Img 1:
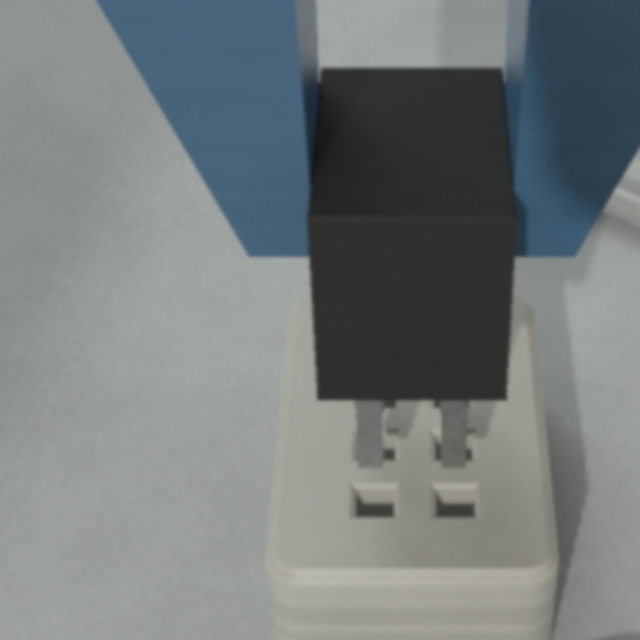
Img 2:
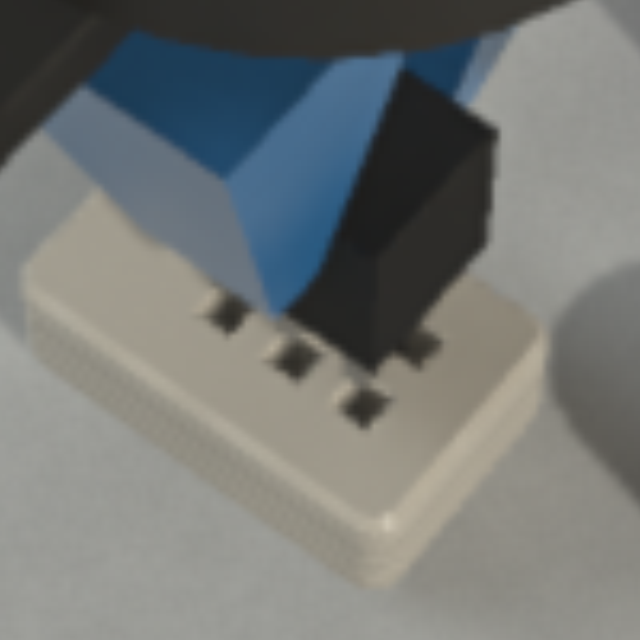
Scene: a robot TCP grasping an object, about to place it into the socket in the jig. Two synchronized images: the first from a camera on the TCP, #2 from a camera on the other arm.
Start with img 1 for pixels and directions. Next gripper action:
It's lined up and straight, so guide it straight in.
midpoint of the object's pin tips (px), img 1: [412, 404]
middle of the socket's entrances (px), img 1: [414, 444]
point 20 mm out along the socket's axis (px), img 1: [415, 290]
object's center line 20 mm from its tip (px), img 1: [411, 242]
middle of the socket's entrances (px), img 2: [321, 324]
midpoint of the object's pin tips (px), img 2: [319, 298]
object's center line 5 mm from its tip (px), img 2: [319, 271]
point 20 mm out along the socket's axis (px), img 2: [322, 216]
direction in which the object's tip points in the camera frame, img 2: [-0.03, 0.50, 0.87]
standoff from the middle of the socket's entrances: 6 mm
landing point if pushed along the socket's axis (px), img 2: [319, 327]
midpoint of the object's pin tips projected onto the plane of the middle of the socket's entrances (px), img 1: [412, 444]
